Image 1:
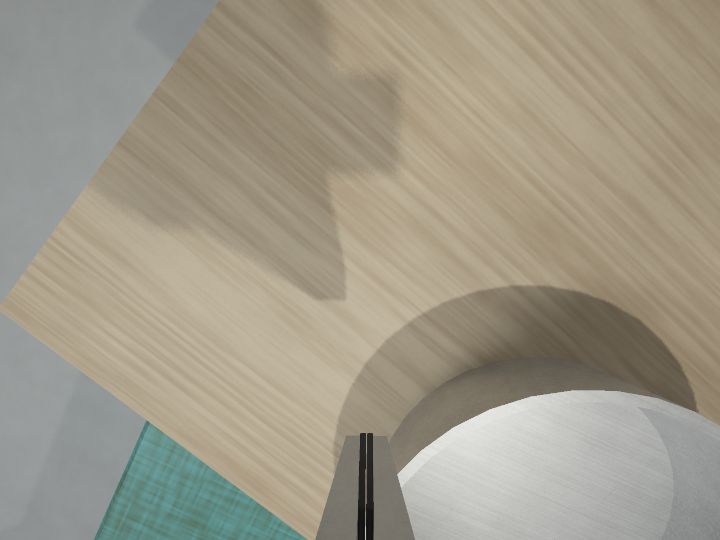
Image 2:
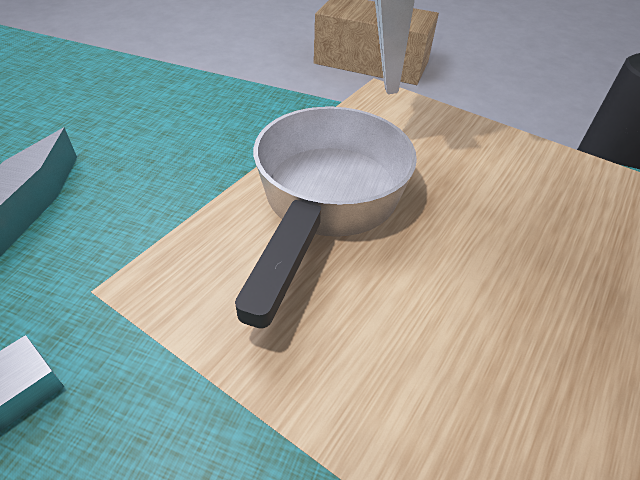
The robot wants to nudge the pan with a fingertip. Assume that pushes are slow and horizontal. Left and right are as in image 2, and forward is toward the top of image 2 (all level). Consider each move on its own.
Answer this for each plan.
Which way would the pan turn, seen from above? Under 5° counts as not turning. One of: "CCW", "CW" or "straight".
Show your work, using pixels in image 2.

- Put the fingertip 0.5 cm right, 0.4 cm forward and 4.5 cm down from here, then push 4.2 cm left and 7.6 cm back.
Center of mass: (330, 180)
Path: (388, 132) to (348, 182)
Looking along the push, its line passes 1.3 cm left of the center of mass.
Pushing on the left turns it clockwise.
Answer: CW

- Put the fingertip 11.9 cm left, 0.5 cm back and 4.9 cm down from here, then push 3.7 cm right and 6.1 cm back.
Center of mass: (330, 180)
Path: (259, 137) to (295, 179)
Looking along the push, its line passes 2.1 cm right of the center of mass.
Pushing on the right turns it counterclockwise.
Answer: CCW
